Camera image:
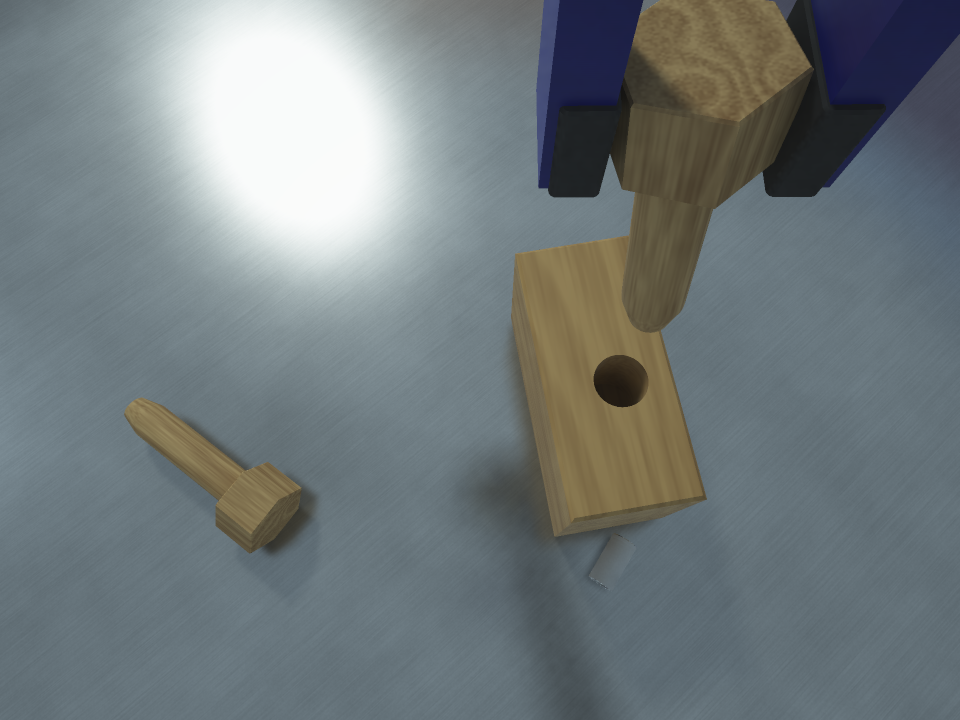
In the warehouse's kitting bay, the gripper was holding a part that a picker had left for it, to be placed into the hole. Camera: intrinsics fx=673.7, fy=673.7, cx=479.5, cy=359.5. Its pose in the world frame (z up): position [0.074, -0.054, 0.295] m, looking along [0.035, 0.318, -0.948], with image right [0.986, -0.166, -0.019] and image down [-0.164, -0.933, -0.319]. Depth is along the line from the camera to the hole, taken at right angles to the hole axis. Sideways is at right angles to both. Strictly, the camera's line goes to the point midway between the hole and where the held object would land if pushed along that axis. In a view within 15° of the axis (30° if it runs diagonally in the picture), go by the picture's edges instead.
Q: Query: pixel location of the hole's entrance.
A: (621, 380)

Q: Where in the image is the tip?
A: (649, 314)

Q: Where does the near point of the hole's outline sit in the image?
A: (607, 403)

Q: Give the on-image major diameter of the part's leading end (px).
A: 42

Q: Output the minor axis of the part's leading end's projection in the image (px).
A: 35

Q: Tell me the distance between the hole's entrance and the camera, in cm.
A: 24.4 cm

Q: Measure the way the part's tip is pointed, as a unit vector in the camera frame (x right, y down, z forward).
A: [0.11, 0.45, 0.89]

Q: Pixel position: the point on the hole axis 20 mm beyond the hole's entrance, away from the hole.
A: (632, 362)

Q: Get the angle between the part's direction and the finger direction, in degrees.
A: 9.9

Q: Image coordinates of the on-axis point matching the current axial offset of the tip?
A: (663, 311)

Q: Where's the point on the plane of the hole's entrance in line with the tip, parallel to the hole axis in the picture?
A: (610, 382)

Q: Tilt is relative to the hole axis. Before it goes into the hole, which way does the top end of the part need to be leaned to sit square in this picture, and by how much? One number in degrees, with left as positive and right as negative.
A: -8.9°

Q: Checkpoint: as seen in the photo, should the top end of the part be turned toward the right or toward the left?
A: right

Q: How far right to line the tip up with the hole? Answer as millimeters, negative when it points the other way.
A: 2.9

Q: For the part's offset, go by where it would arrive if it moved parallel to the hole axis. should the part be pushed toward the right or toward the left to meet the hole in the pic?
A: toward the right

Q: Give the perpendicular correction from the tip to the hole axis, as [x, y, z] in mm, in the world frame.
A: [4.0, 0.2, 0.0]

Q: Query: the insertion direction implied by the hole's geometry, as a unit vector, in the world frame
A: [0.00, 0.00, -1.00]

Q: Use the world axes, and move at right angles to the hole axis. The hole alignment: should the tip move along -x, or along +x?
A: +x

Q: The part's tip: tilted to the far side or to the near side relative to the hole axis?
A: near side

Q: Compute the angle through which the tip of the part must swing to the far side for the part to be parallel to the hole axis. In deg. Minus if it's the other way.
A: 3.8

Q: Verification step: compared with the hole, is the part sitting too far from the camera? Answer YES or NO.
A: NO

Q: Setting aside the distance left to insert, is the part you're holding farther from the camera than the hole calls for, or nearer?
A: Nearer
